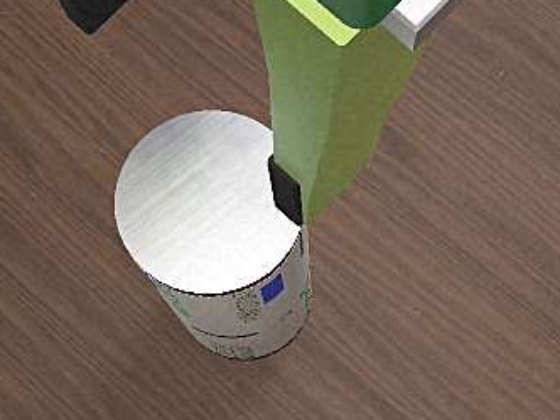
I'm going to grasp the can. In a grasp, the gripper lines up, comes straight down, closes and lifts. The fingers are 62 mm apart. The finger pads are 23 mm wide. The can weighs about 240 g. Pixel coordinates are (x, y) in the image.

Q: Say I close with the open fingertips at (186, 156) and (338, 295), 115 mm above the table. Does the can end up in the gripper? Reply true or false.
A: false
